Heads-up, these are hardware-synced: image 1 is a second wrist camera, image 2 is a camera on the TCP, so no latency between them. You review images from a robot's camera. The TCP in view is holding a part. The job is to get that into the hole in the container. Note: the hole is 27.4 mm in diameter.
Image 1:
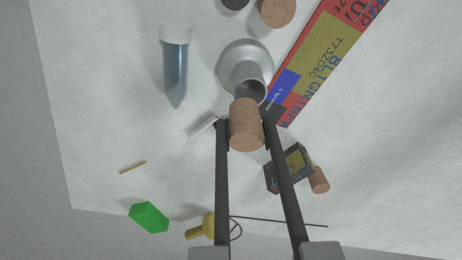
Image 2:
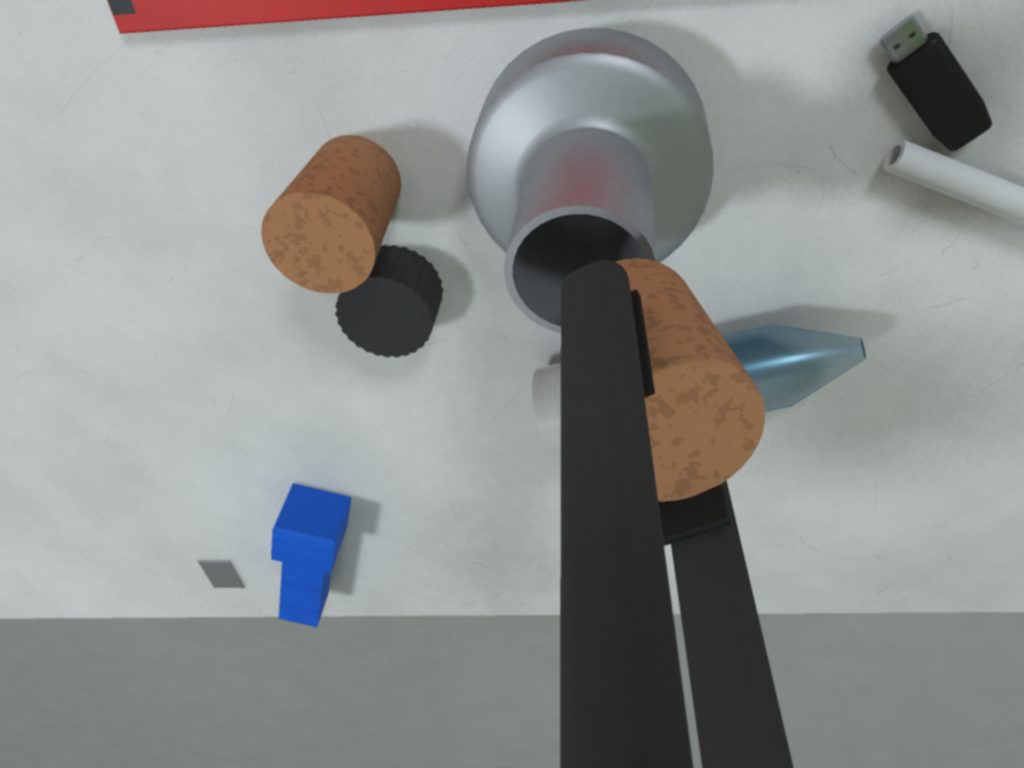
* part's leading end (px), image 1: [243, 107]
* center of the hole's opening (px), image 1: [250, 93]
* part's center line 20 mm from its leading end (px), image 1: [245, 125]
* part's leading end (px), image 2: [628, 318]
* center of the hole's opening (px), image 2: [579, 274]
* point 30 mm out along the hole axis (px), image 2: [571, 367]
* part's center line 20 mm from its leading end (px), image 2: [651, 374]
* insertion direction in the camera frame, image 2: [0.11, -0.64, 0.76]
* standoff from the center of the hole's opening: 1.14 cm
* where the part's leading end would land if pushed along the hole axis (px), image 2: [628, 286]
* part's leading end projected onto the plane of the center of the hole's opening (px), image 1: [242, 101]

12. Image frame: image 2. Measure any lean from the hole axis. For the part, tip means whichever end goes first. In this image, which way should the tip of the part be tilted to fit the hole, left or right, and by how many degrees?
Right, 11 degrees

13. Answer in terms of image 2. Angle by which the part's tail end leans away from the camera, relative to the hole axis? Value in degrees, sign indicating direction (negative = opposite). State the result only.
-6

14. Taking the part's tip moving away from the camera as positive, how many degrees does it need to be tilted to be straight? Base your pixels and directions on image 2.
-6°

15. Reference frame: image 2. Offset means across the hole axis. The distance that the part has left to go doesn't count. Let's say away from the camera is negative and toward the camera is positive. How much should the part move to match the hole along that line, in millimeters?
+2.4 mm

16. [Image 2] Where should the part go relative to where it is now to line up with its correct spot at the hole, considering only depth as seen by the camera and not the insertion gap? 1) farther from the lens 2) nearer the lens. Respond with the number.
2

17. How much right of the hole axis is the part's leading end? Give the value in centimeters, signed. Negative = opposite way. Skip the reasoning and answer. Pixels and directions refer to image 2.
+1.01

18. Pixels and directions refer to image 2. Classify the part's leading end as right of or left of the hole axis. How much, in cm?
1.01 cm right
